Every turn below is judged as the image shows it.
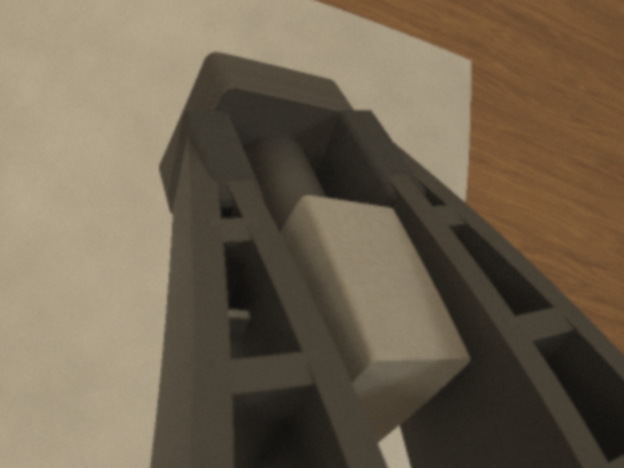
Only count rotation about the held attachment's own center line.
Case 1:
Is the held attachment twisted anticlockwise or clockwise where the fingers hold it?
Clockwise
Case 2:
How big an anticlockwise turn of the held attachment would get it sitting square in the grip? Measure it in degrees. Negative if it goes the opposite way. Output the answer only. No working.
12
